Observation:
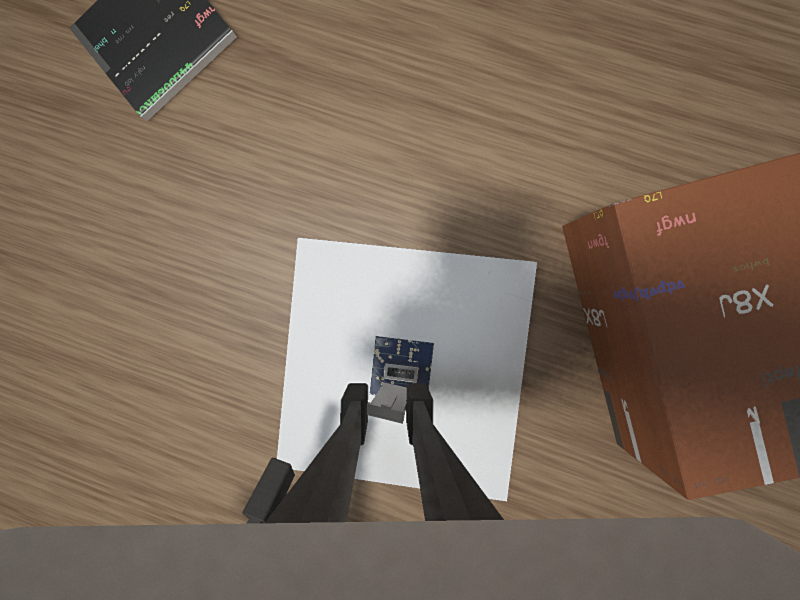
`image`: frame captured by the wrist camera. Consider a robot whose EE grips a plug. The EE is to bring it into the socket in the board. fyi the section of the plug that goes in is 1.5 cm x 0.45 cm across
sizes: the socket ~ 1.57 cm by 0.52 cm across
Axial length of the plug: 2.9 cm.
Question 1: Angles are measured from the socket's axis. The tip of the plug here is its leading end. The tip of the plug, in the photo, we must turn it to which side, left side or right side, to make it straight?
left

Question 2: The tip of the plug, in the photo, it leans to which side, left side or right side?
right

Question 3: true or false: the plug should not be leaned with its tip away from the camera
false

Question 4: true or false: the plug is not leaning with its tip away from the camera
true

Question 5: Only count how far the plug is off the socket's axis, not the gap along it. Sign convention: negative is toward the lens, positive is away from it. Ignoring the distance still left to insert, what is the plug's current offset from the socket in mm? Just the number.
3.7

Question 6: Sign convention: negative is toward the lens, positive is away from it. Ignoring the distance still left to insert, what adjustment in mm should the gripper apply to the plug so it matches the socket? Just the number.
-3.7

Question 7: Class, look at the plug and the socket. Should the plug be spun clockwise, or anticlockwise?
anticlockwise

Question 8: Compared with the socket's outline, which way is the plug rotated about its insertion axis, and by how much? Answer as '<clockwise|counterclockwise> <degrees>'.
clockwise 3

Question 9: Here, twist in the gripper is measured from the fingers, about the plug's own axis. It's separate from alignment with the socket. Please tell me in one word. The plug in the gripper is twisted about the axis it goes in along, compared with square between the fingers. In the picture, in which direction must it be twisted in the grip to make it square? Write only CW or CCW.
CCW
